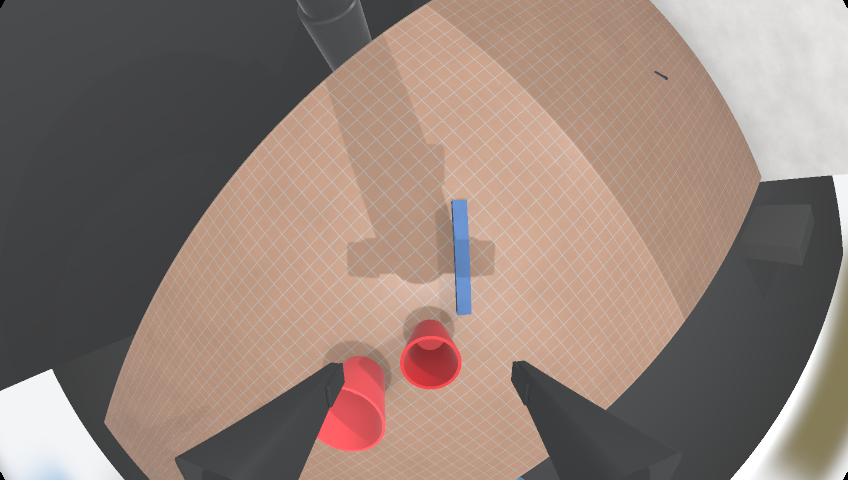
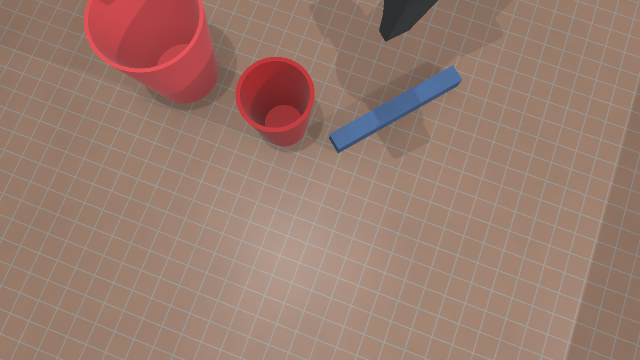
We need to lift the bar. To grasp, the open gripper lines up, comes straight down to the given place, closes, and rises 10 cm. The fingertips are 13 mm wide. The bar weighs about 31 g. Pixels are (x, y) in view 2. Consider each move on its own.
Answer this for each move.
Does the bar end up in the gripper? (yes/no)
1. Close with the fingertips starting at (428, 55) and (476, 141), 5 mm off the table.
yes
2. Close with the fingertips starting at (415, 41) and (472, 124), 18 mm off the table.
no
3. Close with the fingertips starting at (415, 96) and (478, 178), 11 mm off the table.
no
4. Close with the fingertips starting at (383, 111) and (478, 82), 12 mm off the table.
no
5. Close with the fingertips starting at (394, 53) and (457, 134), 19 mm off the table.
no
